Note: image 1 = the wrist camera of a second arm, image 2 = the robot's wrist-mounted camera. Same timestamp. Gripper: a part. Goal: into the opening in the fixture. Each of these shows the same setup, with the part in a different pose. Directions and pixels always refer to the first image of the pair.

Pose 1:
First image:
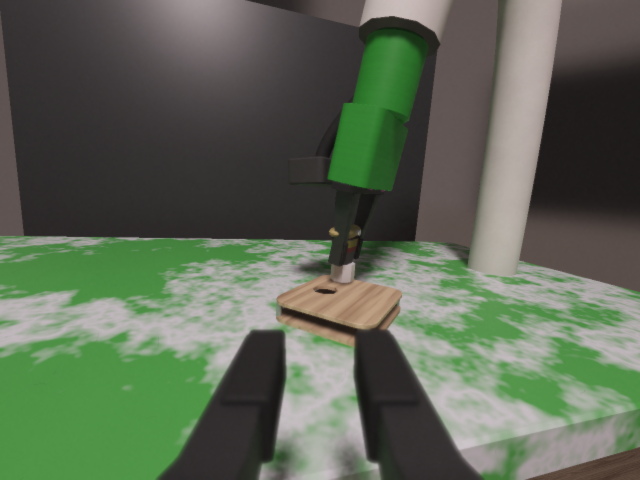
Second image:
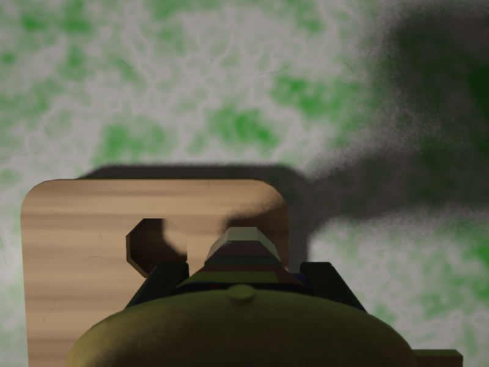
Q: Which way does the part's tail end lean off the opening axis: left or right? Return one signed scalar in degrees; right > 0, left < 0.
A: 0.0
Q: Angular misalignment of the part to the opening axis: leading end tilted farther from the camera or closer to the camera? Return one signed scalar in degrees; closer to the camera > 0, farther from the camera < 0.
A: 0.0
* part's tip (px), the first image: (342, 279)
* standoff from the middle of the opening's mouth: 2.5 mm

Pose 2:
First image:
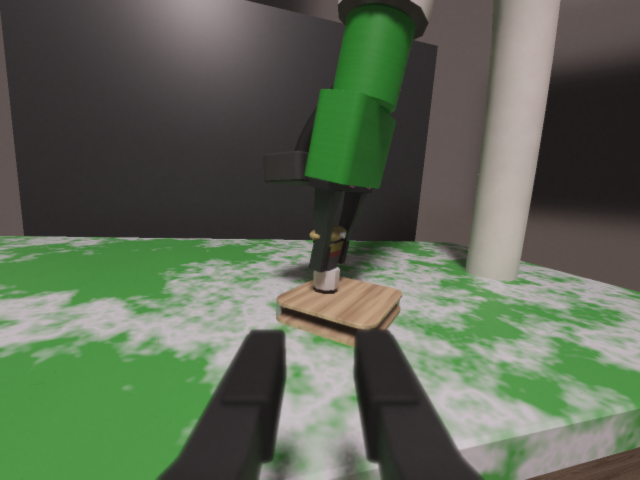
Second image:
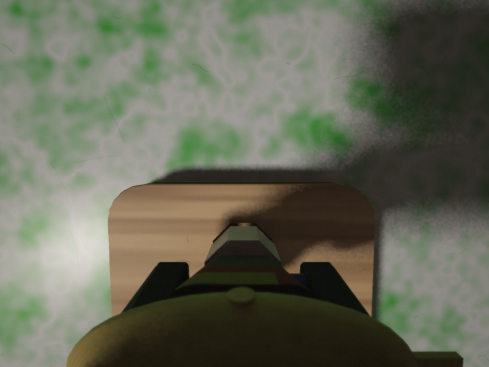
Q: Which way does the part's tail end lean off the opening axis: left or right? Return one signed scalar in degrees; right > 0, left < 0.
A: 0.0
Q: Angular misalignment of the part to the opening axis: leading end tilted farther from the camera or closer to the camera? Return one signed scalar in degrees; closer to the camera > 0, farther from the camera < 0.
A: 0.0
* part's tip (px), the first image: (325, 286)
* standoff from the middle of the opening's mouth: 3.1 mm

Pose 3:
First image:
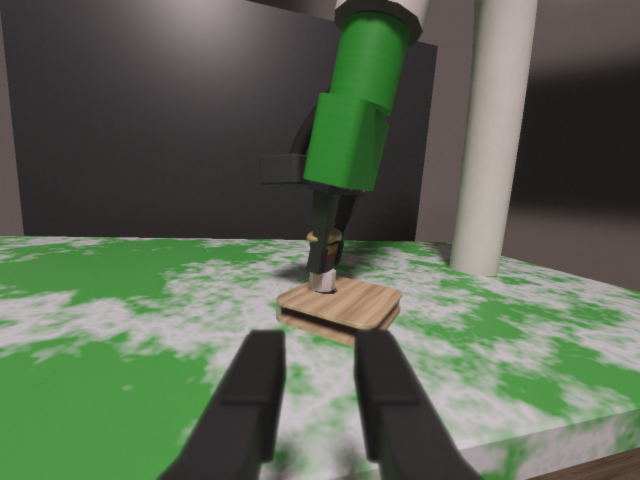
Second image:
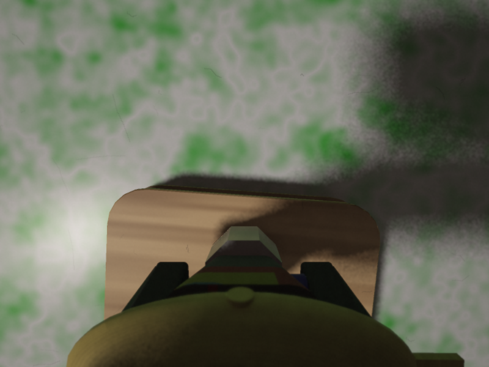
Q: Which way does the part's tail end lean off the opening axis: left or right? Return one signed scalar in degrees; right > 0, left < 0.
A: -0.2
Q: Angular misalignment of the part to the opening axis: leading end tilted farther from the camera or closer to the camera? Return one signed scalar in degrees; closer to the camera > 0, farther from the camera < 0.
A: -0.4
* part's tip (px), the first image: (321, 288)
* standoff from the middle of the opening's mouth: 0.7 mm

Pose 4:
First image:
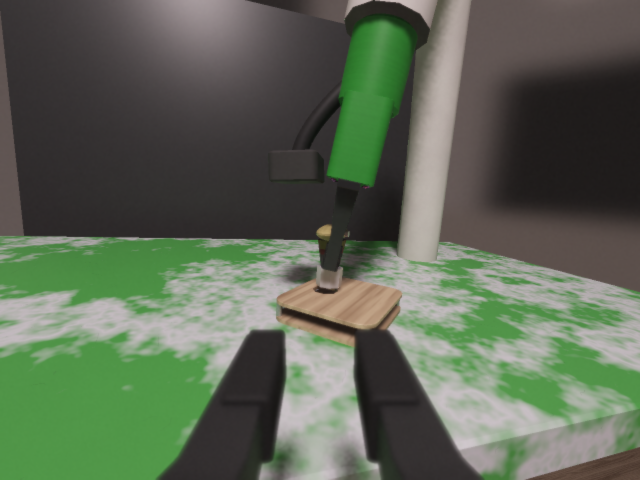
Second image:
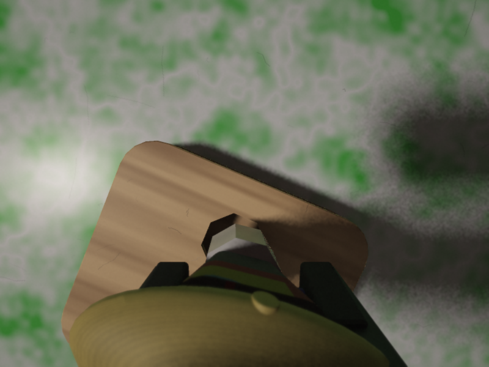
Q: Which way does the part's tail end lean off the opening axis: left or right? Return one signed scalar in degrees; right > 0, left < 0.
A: 0.9
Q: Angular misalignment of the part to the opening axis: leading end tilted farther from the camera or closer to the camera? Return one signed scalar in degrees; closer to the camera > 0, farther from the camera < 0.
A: 2.1
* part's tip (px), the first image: (328, 285)
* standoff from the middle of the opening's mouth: 3.7 mm
